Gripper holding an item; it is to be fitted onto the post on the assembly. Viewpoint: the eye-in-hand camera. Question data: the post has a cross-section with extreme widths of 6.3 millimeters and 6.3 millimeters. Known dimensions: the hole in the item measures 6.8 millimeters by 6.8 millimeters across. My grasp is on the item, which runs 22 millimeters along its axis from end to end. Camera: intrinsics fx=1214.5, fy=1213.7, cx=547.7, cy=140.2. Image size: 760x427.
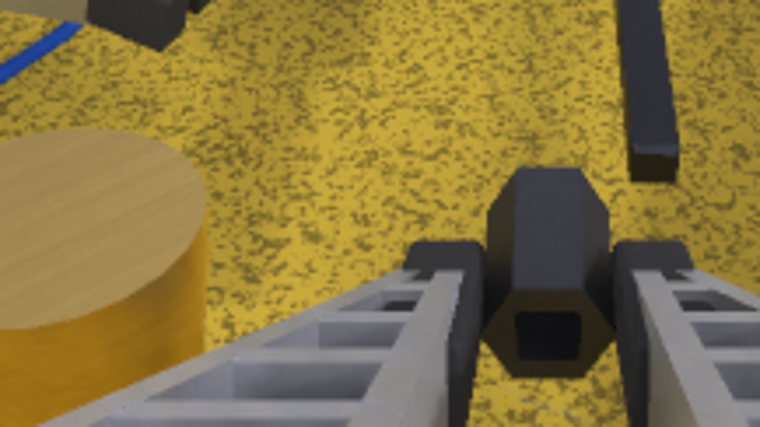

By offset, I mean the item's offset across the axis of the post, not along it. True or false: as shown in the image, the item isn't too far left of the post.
False
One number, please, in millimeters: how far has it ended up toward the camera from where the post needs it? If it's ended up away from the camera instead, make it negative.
+3.3 mm
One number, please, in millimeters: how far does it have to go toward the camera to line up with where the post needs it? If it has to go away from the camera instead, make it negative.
-3.3 mm
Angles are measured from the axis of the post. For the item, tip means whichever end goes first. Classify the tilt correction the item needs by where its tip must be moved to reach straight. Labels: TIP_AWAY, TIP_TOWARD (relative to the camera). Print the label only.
TIP_TOWARD
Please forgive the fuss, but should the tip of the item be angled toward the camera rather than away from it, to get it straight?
Yes
